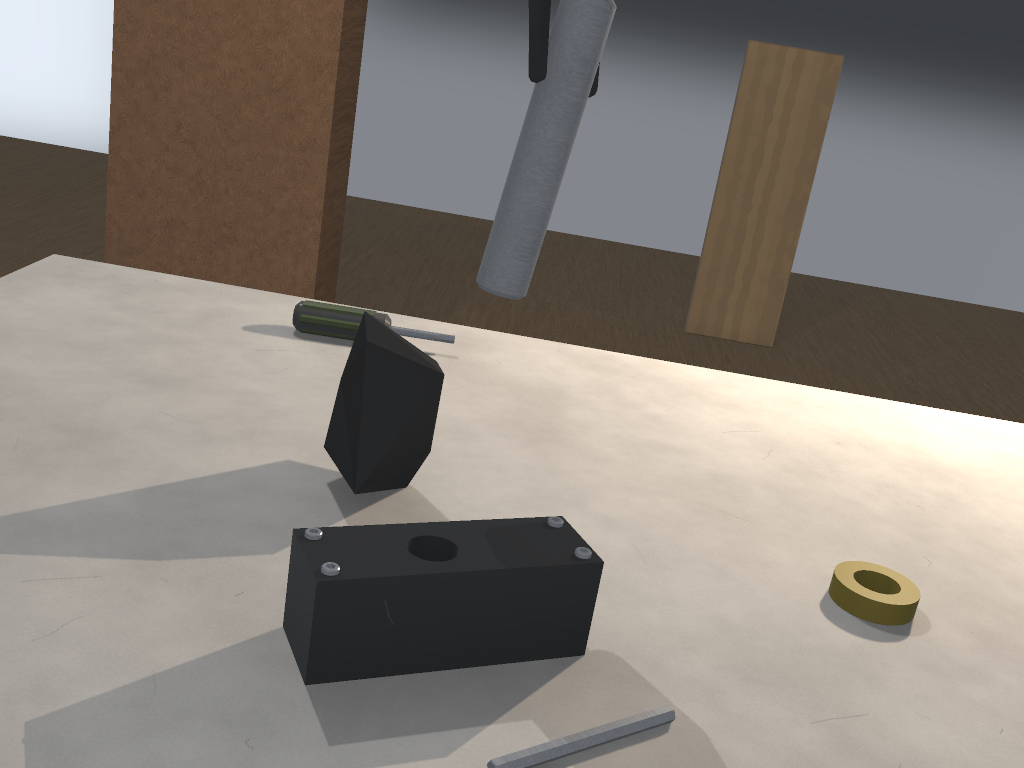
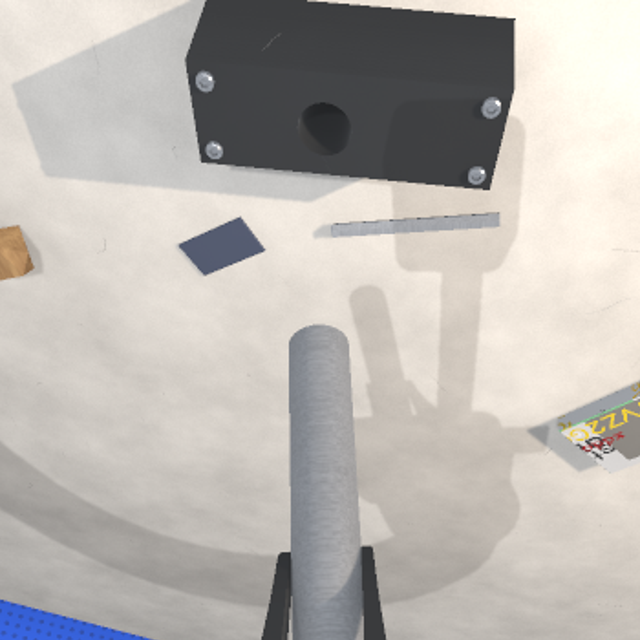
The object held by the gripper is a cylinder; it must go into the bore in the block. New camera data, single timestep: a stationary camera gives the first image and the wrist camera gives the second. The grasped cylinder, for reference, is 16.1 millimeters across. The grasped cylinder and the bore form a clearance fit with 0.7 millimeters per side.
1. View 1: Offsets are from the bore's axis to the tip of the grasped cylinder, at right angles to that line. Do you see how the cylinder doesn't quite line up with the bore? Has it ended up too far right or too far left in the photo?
It's ended up too far right.
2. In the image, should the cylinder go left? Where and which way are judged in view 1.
Yes
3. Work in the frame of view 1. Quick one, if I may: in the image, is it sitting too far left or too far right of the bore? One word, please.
right
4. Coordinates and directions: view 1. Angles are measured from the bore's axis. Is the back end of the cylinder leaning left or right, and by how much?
Right, 7.9°
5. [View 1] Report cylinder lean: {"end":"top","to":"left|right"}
{"end":"top","to":"right"}
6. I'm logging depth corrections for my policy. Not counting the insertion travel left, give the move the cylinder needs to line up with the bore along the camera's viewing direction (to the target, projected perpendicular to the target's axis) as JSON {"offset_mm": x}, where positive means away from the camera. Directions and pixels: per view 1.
{"offset_mm": -4.1}
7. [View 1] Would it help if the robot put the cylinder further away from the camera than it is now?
No
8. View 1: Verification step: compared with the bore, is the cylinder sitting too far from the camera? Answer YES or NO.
YES
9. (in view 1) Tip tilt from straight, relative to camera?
4.1° toward the camera.
